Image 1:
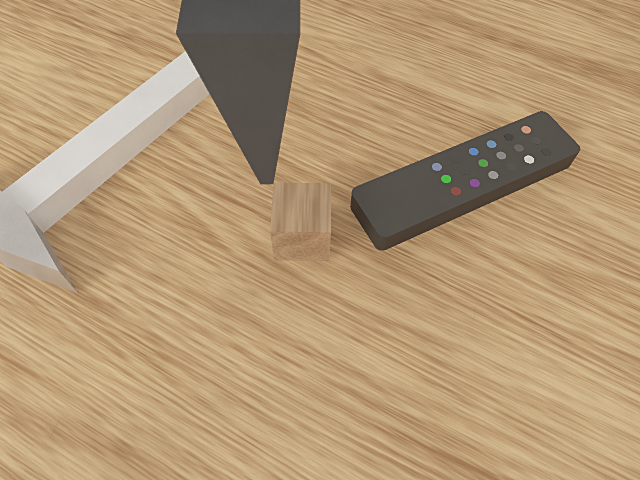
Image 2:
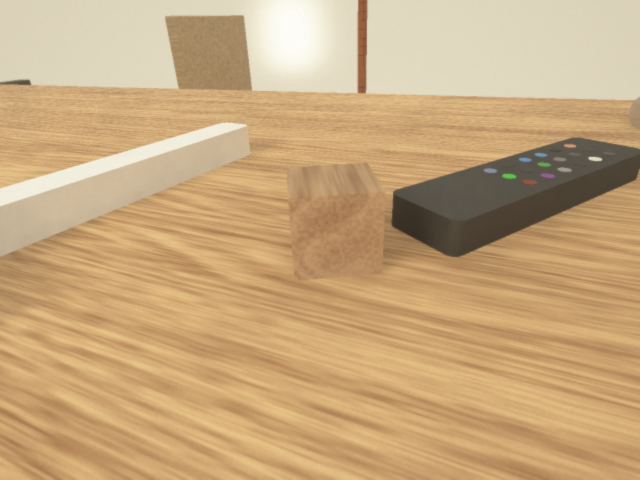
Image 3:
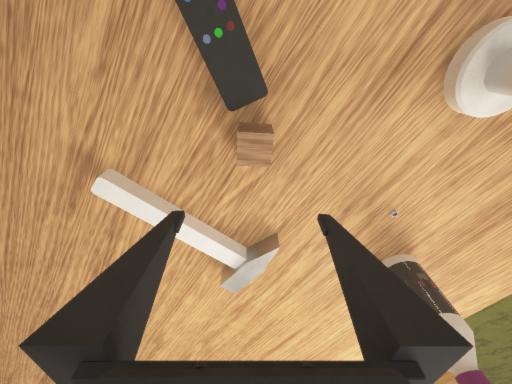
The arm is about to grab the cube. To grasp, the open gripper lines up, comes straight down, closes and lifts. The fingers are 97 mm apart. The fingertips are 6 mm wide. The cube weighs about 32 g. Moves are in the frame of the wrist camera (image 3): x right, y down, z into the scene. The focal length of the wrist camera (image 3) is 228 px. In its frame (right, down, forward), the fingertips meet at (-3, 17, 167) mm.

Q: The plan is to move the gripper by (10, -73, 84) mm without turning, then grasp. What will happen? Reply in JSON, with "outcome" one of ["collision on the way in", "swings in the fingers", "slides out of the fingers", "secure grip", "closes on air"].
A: {"outcome": "secure grip"}

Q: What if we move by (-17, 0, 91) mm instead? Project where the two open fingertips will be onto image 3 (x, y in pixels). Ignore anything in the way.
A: (195, 205) and (281, 207)

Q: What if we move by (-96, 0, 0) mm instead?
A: (52, 213) and (188, 216)
